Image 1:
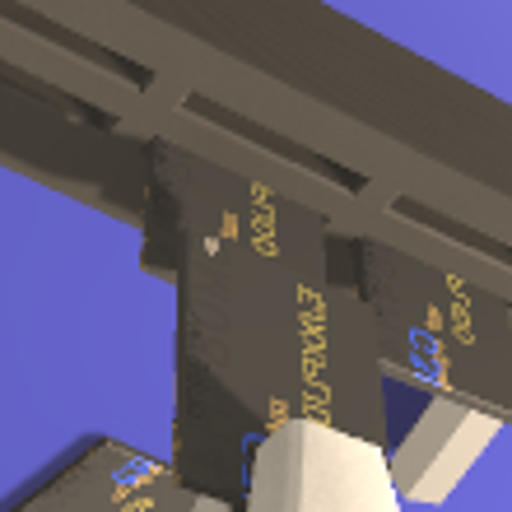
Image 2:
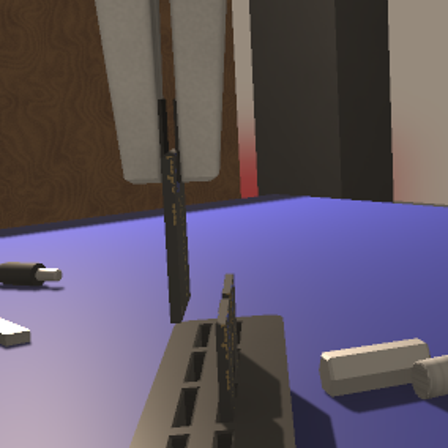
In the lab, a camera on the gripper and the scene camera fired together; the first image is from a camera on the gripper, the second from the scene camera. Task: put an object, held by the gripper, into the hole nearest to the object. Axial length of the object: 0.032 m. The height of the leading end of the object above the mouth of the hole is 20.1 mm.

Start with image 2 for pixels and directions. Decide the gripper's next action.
It's lined up and straight, so guide it straight in.
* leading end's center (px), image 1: (278, 270)
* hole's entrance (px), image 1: (274, 145)
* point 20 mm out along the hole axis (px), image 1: (279, 270)
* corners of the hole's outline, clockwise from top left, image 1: (192, 93), (366, 179), (352, 193), (178, 109)
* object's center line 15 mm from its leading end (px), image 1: (283, 379)
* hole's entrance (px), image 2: (186, 405)
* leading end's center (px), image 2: (181, 309)
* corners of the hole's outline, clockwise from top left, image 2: (184, 388), (197, 387), (189, 425), (174, 426)
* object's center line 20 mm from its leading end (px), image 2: (175, 212)
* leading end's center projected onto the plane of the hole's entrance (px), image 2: (186, 406)
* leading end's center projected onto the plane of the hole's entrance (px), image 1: (274, 145)
